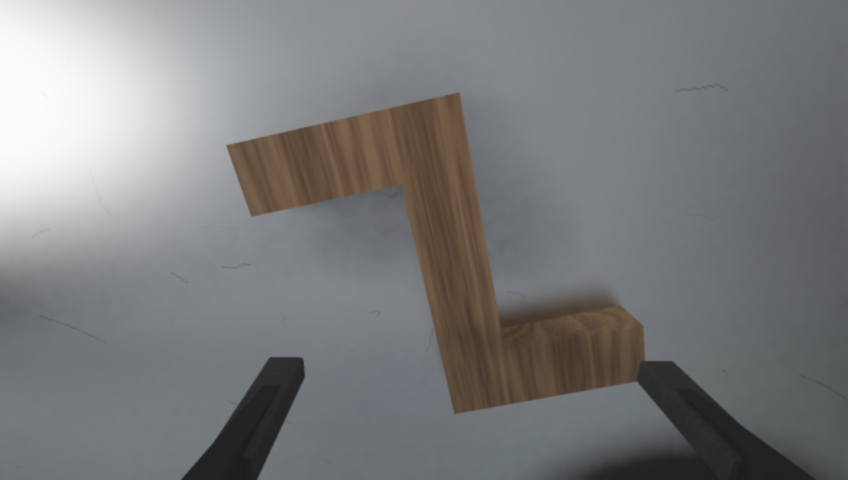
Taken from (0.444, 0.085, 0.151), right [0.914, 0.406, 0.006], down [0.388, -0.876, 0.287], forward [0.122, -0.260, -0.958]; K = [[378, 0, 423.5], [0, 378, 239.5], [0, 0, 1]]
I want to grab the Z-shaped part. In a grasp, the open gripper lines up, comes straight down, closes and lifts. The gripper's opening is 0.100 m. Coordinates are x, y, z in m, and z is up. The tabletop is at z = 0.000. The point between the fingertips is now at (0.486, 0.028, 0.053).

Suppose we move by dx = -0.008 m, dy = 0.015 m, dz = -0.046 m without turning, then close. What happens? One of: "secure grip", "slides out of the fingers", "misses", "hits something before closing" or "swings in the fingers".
secure grip

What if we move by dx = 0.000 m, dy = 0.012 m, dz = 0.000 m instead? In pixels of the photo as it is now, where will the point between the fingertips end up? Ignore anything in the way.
(489, 337)

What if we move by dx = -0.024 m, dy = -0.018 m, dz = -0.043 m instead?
(387, 318)

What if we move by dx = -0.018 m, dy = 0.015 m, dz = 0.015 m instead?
(442, 334)

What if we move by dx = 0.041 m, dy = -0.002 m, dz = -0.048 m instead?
(539, 337)
